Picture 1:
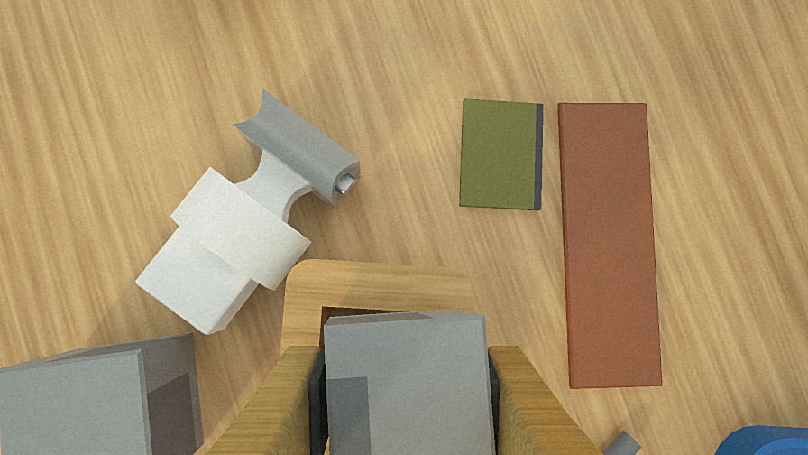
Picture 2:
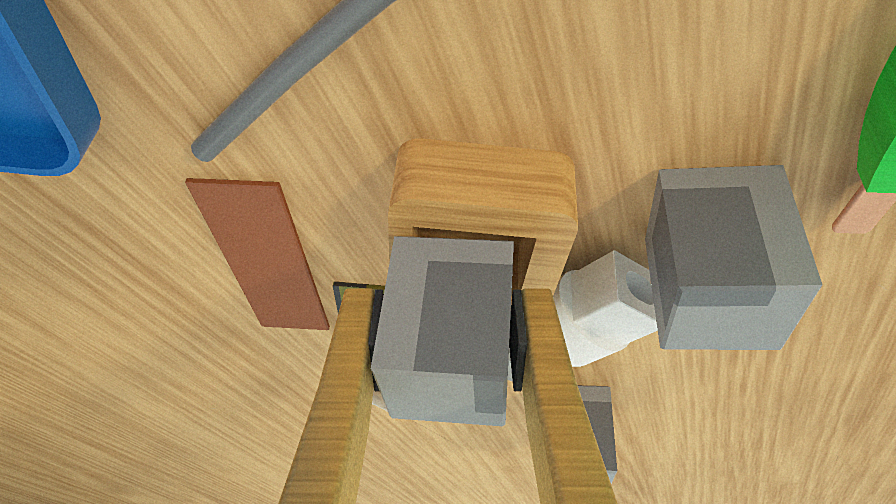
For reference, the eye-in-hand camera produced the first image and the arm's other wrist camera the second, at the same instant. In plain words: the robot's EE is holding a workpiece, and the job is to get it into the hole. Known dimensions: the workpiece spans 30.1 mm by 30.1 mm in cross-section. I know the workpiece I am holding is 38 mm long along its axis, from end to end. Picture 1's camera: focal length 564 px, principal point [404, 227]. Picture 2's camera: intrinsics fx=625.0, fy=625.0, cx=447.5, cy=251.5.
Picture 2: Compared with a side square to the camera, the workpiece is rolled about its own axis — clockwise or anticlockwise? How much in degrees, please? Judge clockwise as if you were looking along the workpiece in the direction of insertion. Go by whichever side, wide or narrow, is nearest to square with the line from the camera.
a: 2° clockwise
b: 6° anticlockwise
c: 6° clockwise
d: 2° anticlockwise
b

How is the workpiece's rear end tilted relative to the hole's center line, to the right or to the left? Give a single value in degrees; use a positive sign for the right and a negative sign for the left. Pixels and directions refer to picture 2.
-1

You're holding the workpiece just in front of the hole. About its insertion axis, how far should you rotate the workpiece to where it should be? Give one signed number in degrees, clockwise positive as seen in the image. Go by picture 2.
+7°

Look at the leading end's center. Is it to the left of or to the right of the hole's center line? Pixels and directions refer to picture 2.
left

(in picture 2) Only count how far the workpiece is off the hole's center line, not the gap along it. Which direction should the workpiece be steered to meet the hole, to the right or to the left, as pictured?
It should be steered to the right.

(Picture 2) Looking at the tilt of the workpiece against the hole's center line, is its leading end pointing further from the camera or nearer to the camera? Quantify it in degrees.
1° nearer

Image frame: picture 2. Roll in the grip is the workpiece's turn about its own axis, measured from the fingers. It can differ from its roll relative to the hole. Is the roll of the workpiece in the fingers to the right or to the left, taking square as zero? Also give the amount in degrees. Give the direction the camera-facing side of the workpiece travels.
4° left
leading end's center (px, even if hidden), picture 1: [394, 374]
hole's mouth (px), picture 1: [380, 373]
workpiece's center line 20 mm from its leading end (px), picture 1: [402, 388]
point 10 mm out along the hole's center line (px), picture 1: [382, 381]
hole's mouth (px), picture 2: [469, 267]
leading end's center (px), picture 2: [456, 269]
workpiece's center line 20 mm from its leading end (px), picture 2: [449, 335]
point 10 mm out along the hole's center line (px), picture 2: [467, 298]
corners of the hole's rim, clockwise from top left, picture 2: [412, 226], [536, 238], [517, 302], [410, 292]
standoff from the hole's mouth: 0.8 mm
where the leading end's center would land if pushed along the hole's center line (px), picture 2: [456, 266]
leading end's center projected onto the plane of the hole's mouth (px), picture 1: [394, 373]
